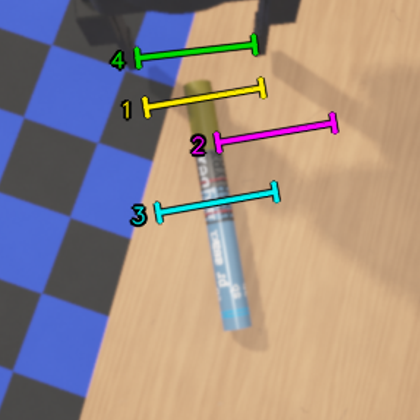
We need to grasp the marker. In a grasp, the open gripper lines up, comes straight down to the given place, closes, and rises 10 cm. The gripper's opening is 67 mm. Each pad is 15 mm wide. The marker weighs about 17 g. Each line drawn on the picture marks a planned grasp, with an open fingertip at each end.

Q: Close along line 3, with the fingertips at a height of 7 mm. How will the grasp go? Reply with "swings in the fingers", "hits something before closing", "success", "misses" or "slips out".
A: success
